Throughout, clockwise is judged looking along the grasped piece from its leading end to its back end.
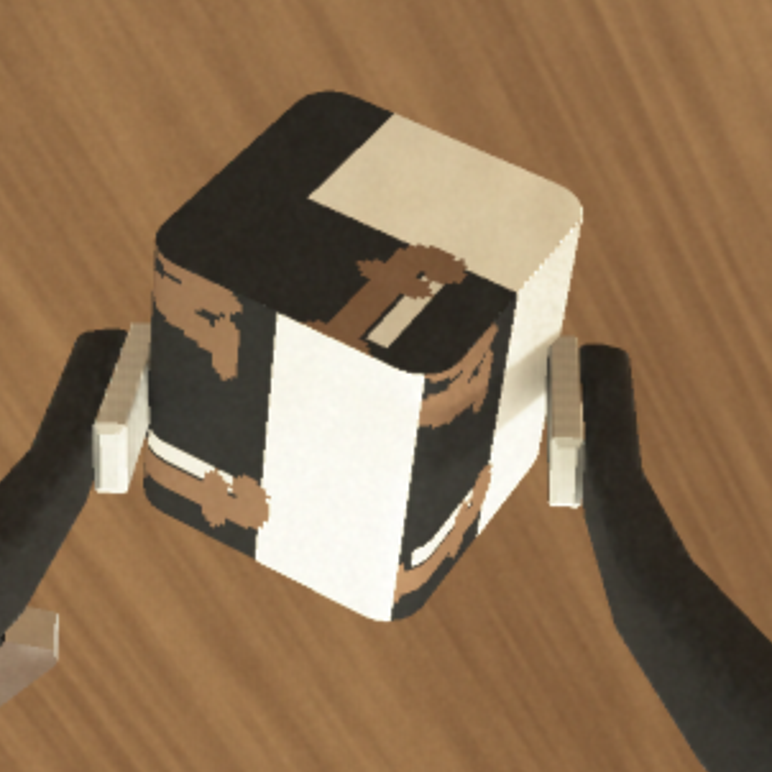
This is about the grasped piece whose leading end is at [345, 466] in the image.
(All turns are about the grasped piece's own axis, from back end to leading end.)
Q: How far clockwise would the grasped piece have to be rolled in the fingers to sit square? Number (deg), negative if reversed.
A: 27

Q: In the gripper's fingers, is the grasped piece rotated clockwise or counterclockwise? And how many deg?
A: 27 degrees counterclockwise
